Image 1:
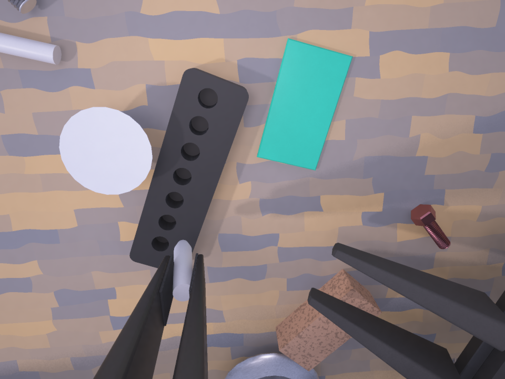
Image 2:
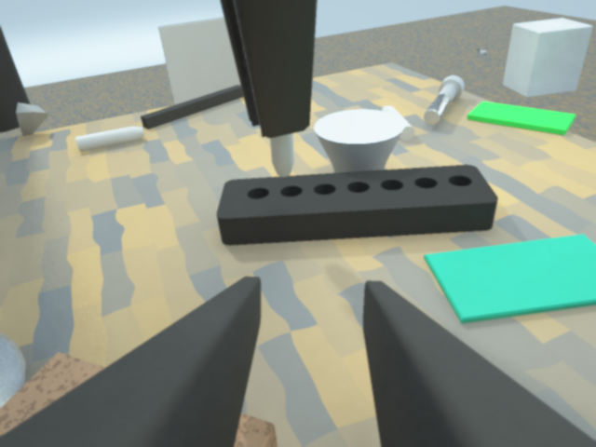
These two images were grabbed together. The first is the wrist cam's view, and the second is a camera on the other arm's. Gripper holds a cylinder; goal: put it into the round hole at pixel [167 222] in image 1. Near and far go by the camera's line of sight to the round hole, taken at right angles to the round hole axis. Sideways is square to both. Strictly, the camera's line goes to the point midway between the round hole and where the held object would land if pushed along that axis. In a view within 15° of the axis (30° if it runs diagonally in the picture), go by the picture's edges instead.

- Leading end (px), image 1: [182, 244]
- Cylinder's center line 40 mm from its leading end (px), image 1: [183, 291]
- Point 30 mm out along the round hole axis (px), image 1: [156, 249]
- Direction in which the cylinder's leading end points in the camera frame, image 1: [-0.19, -0.36, 0.91]
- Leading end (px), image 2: [283, 172]
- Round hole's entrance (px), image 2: [291, 191]
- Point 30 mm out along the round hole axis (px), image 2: [285, 127]
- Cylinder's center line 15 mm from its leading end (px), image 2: [281, 140]
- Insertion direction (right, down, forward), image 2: [0.07, 0.83, 0.55]
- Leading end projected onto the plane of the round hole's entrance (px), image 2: [287, 205]
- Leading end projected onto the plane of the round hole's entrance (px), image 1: [186, 231]
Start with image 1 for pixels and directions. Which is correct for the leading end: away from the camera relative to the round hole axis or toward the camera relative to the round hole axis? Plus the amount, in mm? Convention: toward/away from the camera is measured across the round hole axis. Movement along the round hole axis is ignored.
Away, 1.8 mm
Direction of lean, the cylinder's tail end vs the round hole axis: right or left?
Right
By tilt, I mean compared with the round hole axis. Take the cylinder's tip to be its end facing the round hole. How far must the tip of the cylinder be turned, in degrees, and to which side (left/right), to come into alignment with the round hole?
8 degrees, right
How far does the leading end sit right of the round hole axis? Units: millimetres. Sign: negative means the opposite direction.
+12.0
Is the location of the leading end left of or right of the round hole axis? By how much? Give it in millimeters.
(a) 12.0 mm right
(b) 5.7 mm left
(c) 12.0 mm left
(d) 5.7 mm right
a
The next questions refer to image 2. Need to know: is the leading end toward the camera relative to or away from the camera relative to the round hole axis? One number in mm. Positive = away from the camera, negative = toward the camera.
-11.9
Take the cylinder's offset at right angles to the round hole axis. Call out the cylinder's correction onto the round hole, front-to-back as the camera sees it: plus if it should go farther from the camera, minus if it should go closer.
+11.9 mm
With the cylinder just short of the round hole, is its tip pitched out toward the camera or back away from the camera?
Back away from the camera
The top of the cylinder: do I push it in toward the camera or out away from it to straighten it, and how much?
Out away from the camera, 8 degrees
